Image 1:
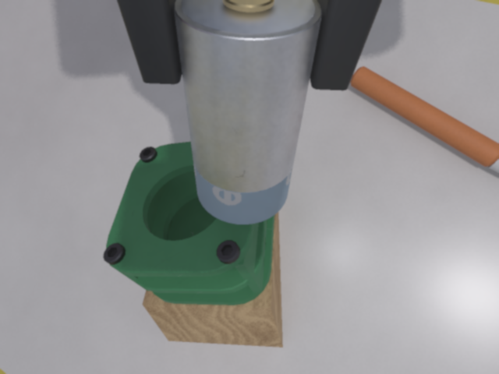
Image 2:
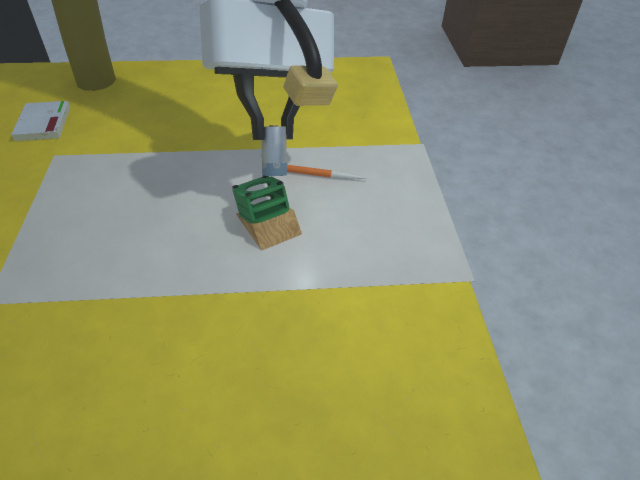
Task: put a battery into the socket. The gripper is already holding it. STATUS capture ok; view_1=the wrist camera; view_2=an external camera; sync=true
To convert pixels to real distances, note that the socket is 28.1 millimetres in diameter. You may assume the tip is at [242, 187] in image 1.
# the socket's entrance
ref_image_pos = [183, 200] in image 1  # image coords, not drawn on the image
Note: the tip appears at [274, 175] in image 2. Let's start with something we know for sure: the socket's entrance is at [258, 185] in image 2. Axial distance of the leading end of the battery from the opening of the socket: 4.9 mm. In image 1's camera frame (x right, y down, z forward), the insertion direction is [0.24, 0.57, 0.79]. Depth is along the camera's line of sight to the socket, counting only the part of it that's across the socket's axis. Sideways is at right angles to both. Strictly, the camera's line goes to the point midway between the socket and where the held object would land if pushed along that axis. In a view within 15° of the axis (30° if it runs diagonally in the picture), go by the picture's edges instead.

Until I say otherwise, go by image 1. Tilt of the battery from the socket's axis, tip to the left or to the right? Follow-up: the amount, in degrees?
16 degrees left

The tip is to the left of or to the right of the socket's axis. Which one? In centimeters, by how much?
1.70 cm right

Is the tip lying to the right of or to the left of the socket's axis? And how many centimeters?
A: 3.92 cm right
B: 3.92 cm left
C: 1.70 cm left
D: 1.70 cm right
D

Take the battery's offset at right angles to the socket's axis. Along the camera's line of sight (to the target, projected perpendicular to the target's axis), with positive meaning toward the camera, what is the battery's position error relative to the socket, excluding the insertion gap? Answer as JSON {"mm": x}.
{"mm": 11.7}
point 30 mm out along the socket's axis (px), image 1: [135, 134]
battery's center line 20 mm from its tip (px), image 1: [244, 134]
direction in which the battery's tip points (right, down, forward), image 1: [-0.04, 0.65, 0.76]
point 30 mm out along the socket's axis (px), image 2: [250, 158]
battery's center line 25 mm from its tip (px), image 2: [274, 151]
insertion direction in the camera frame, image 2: [0.20, 0.89, 0.41]
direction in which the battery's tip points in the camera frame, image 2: [0.01, 0.98, 0.21]
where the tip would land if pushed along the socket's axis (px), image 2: [275, 179]
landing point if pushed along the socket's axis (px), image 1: [246, 197]
